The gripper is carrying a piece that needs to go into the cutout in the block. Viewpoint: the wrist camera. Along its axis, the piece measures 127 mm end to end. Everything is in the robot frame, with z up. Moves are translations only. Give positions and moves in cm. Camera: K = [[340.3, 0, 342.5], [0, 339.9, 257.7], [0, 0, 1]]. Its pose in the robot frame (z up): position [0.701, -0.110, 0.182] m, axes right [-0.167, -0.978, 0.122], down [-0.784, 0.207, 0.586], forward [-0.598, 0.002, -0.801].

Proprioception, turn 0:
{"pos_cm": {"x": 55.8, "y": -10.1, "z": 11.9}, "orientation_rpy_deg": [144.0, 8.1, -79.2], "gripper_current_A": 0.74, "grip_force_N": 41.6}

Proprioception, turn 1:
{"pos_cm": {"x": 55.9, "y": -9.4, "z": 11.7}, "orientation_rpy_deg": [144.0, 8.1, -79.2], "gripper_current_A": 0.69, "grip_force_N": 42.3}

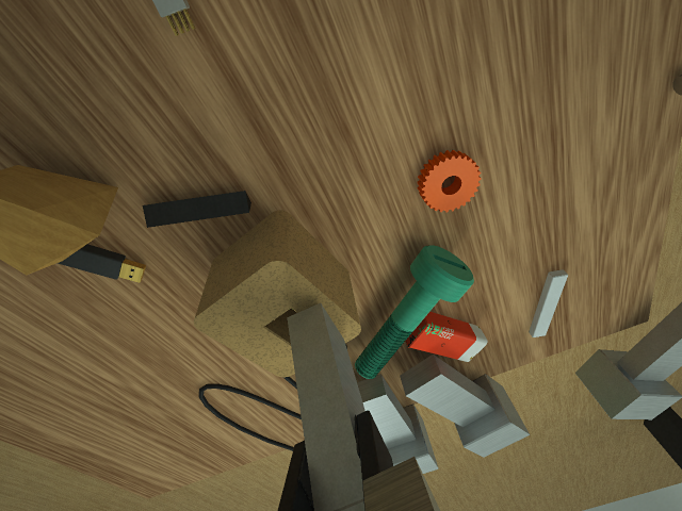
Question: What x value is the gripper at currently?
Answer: 55.9
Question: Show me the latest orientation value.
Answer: [144.0, 8.1, -79.2]
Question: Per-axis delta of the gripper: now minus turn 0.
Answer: {"x": 0.1, "y": 0.7, "z": -0.2}
